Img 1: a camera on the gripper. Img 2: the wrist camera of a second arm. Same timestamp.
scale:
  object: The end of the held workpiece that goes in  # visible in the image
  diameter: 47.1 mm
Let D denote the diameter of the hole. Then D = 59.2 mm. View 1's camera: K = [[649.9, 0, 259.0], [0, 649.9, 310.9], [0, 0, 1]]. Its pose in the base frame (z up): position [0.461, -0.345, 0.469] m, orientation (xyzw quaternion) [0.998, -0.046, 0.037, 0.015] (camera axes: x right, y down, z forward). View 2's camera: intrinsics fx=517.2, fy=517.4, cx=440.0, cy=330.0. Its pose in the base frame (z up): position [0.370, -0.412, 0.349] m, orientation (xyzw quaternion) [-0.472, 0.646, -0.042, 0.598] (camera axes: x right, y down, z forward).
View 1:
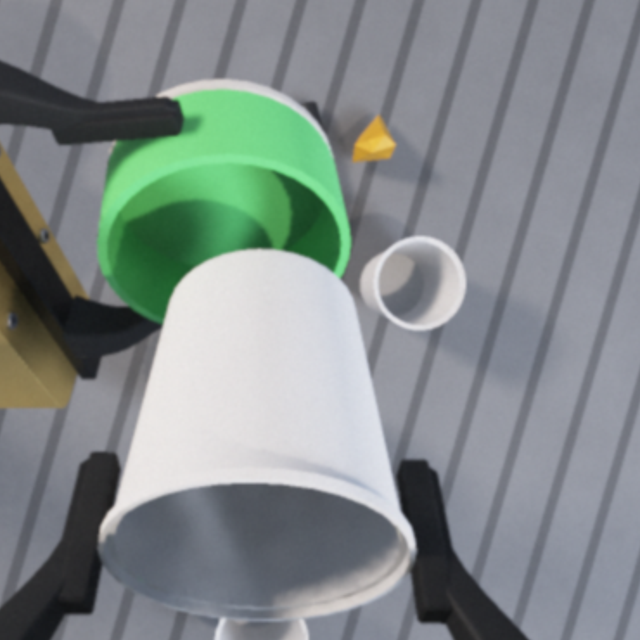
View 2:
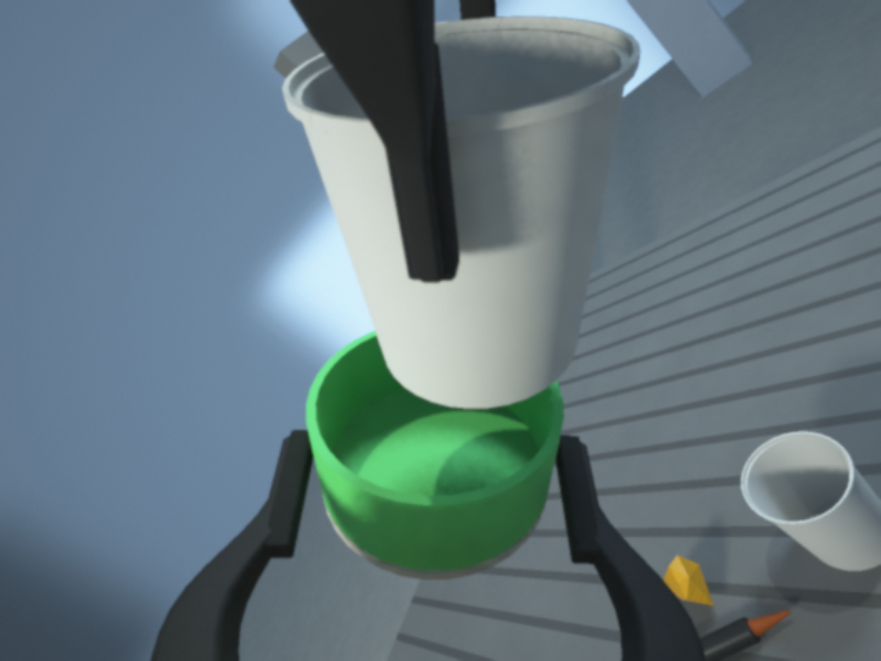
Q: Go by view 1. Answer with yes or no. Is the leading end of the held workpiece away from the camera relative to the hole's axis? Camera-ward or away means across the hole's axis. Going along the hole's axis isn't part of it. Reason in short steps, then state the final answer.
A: View 1: leading end at (261, 322), hole at (225, 257)
View 2: leading end at (478, 333), hole at (435, 394)
Let g be the gap along the axis, d the offset away from view 1's camera, and s the offset to the right in view 1
s ≈ 8.0 mm
In view 1 it looks 16.6 mm out along the axis: 0.71 g + 0.7 d - 0.02 s = 16.6
In view 2 it looks 10.6 mm across the axis (right is positive): 0.99 d + 0.15 s = 10.6
Solving: g = 14.2 mm, d = 9.5 mm
=> yes
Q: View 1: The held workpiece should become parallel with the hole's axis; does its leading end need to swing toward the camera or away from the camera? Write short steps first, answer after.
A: If it were straight, the held workpiece would be seen about 51° from end-on
It's seen about 46° from end-on
Its rear end leans 51 - 46 = 5° toward the camera, so its leading end points away from the camera
=> toward
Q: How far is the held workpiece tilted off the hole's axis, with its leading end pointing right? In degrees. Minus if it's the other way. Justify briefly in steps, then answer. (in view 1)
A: Leading end at (261, 322)
50 mm back along its center line: (257, 503)
If it were straight, that would be at (279, 513)
The difference has a component of 21.1 px left
At about 5.0 px/mm, that's 21.1 / 5.0 = 4.2 mm
Its rear end leans asin(4.2 / 50) = 5° that way, so its leading end points right
=> +5
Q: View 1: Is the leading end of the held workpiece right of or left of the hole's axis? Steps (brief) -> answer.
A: Leading end at (261, 322), hole at (225, 257)
Gap along the axis ≈ 14.1 mm
Pushed straight in, it lands at (258, 280)
Its miss has a component of 30.8 px right
Scale that way ≈ 3.85 px/mm
Offset = 30.8 / 3.85 = 8.0 mm
=> right
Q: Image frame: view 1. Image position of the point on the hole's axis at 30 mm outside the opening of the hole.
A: (230, 352)
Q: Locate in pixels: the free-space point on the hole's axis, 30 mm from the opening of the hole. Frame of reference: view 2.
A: (434, 294)
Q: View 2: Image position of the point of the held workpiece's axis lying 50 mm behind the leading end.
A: (461, 129)
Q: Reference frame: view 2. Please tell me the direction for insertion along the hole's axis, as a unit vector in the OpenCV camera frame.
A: [0.00, 0.80, 0.61]
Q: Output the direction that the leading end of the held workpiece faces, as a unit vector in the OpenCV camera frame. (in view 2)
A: [0.11, 0.75, 0.66]
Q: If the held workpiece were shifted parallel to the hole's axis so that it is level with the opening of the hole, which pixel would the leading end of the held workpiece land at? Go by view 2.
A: (475, 376)
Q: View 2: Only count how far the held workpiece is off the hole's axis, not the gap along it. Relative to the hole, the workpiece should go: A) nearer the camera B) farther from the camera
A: A
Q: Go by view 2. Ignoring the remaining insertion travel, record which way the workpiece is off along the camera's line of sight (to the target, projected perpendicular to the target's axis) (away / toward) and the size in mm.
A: Away, 7.1 mm
